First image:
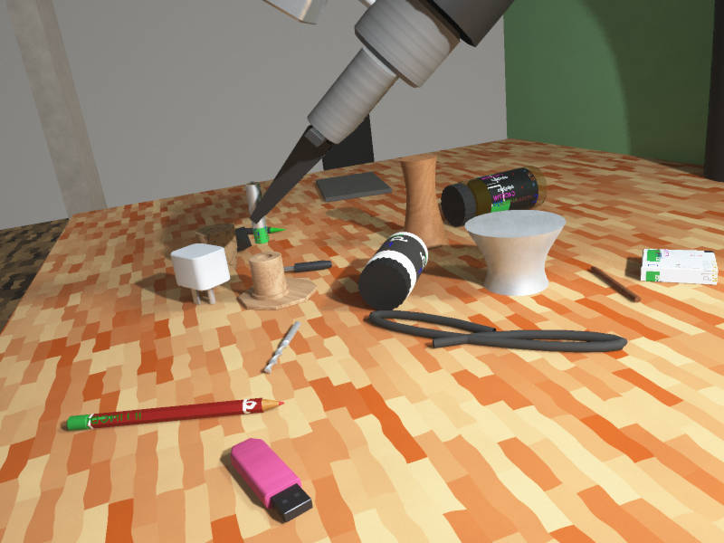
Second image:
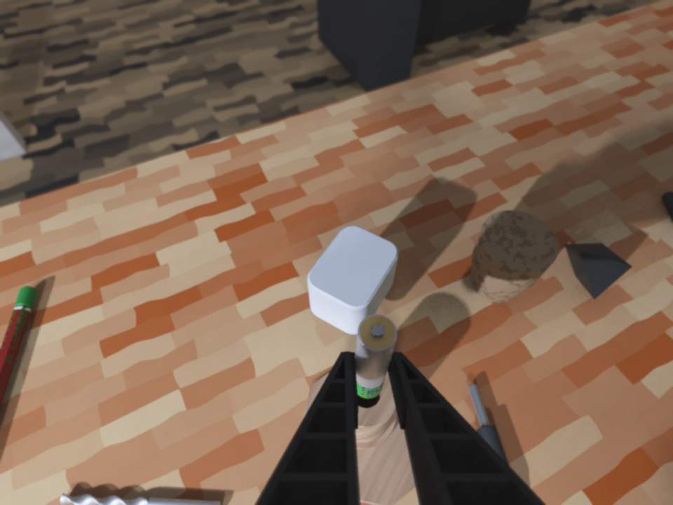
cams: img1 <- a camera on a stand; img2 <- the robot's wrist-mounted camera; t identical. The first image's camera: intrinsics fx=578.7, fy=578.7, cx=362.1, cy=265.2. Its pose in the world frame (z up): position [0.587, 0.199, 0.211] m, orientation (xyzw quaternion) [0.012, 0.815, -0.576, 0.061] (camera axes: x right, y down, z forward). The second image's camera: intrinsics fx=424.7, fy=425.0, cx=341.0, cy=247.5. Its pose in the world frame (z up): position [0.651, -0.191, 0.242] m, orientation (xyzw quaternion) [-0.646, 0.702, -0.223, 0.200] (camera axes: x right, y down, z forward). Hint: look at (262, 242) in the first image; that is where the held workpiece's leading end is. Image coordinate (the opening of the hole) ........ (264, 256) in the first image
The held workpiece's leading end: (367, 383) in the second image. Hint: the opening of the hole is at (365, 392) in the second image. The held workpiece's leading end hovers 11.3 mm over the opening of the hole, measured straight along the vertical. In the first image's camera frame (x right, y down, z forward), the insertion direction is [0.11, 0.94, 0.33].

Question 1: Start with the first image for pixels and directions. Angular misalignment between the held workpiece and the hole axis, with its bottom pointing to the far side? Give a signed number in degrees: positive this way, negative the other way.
0
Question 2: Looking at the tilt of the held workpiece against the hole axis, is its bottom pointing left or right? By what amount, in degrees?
0°
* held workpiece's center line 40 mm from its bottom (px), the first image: (253, 189)
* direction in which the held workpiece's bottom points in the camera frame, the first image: [0.11, 0.94, 0.33]
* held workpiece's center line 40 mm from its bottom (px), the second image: (376, 338)
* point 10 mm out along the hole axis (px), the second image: (367, 384)
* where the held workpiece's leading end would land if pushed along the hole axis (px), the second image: (365, 392)
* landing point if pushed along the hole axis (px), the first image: (264, 256)
